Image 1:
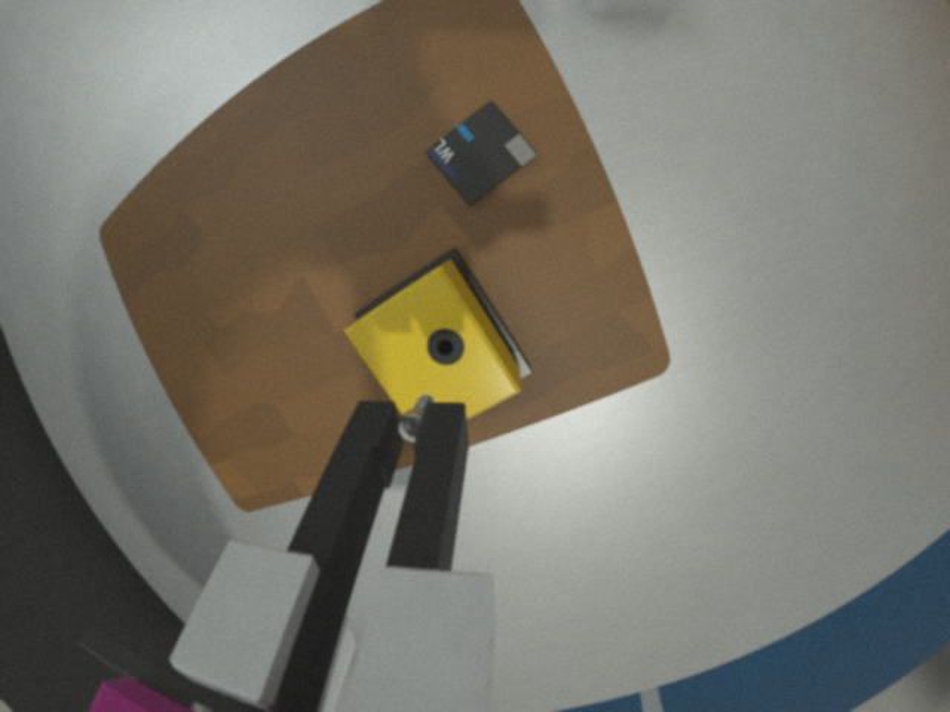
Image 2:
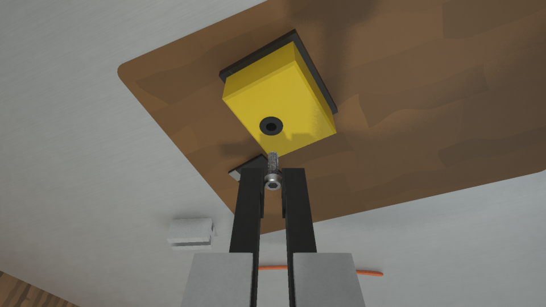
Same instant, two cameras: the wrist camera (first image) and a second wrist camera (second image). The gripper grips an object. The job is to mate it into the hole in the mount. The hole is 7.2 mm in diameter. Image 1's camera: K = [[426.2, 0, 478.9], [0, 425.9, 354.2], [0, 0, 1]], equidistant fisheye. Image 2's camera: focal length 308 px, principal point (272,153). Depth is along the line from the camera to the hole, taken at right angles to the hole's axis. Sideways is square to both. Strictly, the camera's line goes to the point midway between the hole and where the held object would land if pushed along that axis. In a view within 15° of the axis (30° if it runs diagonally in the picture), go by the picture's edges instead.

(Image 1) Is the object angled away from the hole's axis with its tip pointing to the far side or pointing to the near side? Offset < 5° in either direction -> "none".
none
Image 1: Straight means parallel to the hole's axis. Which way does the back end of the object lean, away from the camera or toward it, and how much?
Toward the camera, 3 degrees.
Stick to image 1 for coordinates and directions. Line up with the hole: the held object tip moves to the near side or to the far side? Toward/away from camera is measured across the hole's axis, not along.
near side
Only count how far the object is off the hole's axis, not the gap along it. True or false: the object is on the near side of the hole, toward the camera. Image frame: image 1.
False
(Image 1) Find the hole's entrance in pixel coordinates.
(445,347)
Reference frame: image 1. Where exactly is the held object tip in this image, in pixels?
(426,402)
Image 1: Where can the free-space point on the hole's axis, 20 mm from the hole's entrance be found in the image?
(436,363)
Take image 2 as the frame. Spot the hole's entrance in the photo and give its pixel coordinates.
(271,127)
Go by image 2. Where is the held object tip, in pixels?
(273,154)
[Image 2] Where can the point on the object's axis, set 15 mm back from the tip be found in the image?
(273,175)
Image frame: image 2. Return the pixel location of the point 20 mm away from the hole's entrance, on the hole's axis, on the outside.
(271,147)
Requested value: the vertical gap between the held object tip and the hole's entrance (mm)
35.6
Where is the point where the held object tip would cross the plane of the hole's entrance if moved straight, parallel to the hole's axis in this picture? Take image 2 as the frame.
(273,117)
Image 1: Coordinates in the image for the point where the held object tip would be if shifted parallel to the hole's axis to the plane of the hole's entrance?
(443,366)
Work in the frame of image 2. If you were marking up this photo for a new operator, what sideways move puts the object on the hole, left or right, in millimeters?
Left, 1.2 mm
